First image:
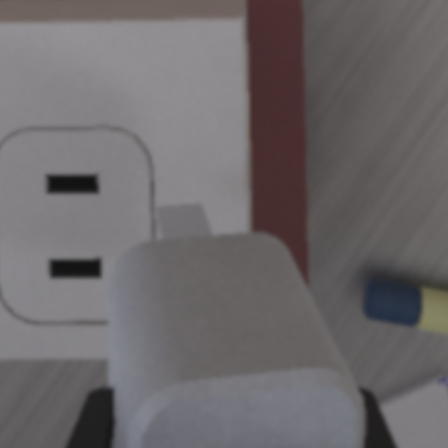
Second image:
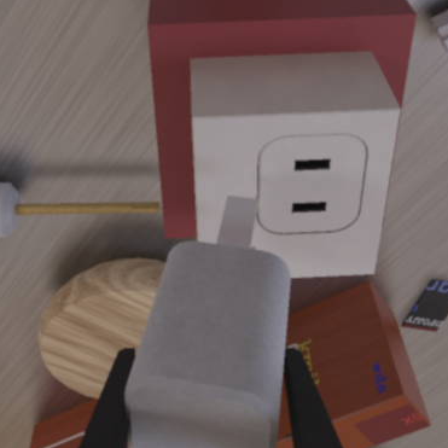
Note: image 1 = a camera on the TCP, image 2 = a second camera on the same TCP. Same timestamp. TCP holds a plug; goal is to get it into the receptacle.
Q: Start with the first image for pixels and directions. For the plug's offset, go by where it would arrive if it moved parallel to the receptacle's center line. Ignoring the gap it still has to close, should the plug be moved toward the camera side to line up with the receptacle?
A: No
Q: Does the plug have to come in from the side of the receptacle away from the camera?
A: No
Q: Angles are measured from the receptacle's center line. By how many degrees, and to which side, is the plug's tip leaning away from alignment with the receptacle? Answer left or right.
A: 13 degrees, left
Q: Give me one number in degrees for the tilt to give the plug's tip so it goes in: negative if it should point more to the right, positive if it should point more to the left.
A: -13°
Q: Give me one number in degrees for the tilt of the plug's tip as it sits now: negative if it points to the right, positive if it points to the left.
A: +13°
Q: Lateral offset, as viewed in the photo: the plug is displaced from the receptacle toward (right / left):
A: Right
